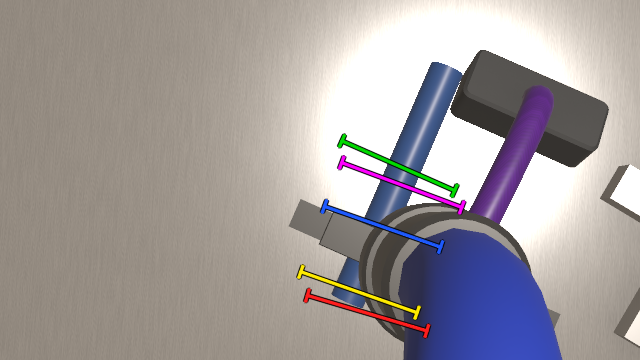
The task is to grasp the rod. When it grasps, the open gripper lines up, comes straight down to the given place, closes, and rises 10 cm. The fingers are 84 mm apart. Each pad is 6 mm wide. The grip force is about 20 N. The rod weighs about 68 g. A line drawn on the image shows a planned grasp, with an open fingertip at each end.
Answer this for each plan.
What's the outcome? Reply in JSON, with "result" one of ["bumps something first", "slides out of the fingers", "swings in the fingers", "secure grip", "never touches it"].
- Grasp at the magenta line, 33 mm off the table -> {"result": "never touches it"}
